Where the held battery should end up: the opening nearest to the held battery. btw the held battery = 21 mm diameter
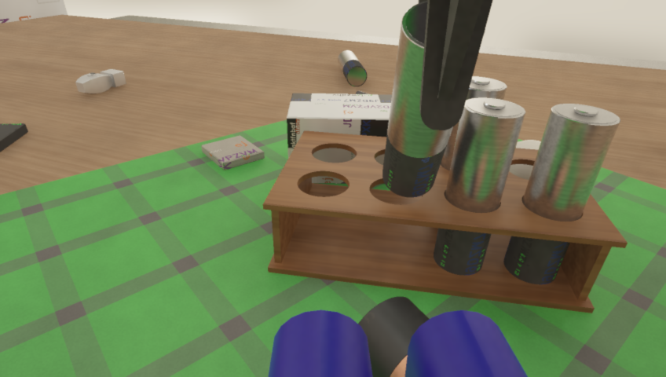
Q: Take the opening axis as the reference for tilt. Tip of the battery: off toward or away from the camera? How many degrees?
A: Away, 28°
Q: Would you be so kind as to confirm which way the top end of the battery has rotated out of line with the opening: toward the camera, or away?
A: Toward
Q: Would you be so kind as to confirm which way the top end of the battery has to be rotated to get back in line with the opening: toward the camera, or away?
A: Away
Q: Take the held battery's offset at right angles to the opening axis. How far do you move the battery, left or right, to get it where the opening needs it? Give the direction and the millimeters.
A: 4.1 mm left
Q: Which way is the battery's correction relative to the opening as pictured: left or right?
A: Left
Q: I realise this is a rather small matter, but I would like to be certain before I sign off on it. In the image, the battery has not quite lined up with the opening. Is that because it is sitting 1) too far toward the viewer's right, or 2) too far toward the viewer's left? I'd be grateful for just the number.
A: 1
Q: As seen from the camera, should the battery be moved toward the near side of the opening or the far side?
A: near
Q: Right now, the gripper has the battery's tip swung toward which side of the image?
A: Left
